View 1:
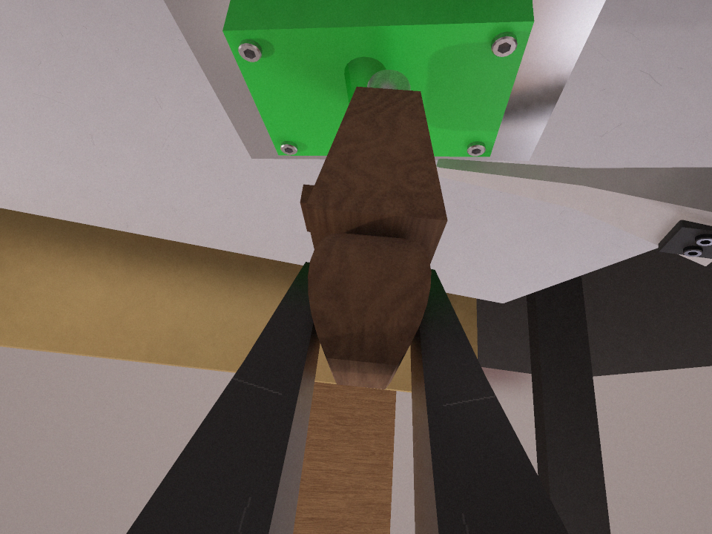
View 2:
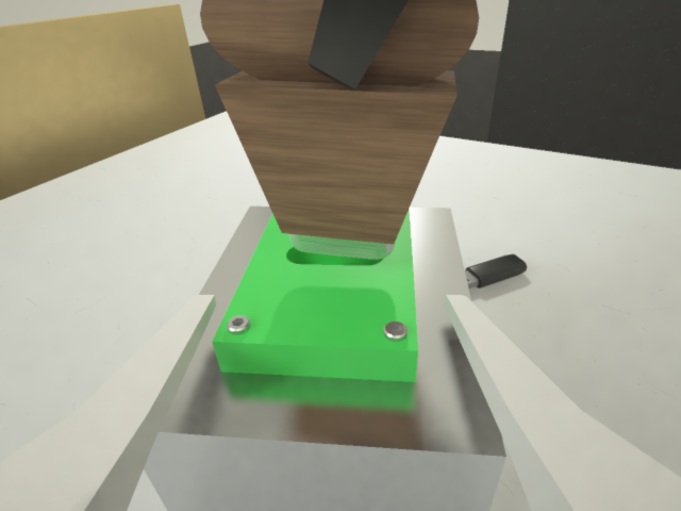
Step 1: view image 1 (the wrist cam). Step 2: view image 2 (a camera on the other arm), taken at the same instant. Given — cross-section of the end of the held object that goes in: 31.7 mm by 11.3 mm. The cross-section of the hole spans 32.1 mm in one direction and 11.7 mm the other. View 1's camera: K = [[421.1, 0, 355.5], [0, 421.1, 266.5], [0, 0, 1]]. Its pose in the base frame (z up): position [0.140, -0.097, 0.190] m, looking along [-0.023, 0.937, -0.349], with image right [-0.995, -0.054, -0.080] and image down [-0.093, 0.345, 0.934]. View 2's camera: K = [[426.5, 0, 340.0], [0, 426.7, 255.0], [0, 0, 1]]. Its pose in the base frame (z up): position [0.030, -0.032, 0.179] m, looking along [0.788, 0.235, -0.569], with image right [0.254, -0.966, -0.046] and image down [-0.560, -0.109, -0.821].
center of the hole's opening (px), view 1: x=368, y=101
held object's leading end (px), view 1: x=386, y=113
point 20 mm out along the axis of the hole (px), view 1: x=363, y=158
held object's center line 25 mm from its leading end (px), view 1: x=379, y=188
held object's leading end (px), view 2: x=341, y=246
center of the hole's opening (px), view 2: x=334, y=254
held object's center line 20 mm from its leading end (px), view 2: x=341, y=184
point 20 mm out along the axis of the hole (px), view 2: x=331, y=199
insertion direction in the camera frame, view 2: [0.05, 0.82, 0.57]
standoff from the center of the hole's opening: 7 mm
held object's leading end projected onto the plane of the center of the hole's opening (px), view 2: x=342, y=265
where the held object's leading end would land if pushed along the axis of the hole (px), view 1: x=388, y=93

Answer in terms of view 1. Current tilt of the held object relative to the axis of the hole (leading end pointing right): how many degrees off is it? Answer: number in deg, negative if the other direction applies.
1

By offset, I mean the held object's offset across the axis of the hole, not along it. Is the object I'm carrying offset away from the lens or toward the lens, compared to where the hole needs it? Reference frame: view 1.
It's offset toward the lens.

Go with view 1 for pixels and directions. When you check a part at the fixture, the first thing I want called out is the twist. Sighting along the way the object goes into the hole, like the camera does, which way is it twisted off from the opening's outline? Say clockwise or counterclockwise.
clockwise

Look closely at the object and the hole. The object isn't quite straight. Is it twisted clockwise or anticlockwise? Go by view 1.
clockwise

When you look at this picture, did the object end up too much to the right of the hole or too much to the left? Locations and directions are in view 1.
right

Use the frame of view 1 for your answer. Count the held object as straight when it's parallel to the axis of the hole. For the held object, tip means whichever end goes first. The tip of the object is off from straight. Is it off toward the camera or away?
away

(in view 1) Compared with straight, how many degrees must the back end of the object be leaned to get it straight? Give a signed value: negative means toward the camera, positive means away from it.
+2°

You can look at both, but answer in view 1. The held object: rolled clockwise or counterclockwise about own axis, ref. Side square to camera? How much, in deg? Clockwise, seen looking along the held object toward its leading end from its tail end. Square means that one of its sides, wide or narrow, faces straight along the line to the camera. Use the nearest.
1 degree counterclockwise

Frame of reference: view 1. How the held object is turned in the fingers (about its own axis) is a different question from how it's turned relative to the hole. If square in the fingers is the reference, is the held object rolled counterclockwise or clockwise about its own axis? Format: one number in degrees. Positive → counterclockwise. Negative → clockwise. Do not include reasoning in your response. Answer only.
0

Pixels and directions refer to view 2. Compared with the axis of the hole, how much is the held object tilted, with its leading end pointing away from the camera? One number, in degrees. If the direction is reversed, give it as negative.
-1

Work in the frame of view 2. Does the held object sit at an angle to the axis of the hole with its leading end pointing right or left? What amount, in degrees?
2 degrees left

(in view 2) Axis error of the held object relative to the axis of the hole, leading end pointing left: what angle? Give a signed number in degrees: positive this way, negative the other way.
2
